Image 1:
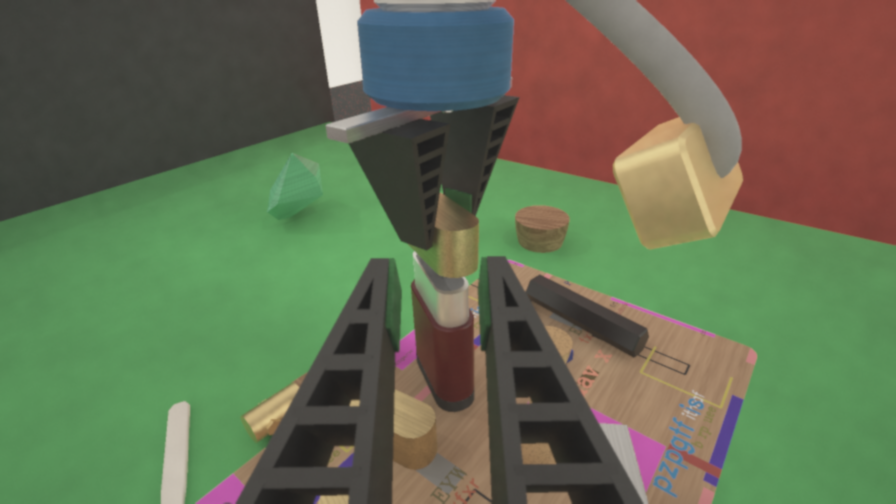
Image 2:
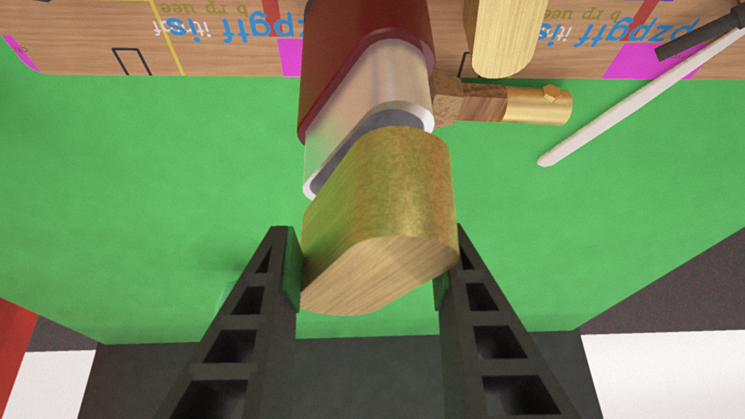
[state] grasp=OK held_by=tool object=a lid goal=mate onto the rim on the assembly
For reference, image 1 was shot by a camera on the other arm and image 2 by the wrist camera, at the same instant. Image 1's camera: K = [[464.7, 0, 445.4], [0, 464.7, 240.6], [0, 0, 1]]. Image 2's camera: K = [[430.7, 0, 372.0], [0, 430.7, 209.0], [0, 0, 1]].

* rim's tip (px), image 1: [439, 268]
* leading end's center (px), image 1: [440, 252]
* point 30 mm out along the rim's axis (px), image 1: [437, 222]
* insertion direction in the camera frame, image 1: [0.03, 0.87, 0.50]
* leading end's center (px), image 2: [367, 191]
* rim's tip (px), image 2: [361, 161]
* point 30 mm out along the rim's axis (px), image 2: [364, 256]
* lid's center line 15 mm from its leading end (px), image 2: [366, 241]
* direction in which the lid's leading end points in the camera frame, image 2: [0.02, -0.87, 0.49]
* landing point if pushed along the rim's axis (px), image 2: [366, 157]
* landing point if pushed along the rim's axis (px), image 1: [440, 270]
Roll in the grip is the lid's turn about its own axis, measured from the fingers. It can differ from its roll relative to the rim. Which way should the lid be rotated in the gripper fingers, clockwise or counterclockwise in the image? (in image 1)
Counterclockwise
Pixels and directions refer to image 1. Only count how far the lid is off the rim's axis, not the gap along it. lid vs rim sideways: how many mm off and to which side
0.9 mm, right
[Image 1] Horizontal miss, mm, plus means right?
0.9 mm
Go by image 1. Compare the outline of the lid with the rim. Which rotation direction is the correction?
Clockwise
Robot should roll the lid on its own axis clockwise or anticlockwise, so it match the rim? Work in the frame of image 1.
clockwise
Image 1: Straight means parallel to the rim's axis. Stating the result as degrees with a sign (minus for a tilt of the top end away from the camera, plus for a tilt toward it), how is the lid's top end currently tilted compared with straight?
-3°
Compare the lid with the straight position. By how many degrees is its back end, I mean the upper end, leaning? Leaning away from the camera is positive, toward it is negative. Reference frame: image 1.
+3°
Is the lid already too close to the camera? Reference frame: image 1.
Yes
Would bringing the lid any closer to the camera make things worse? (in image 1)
Yes
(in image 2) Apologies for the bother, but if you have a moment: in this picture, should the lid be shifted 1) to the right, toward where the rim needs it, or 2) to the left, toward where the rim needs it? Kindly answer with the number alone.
2
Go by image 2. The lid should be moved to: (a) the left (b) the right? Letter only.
a
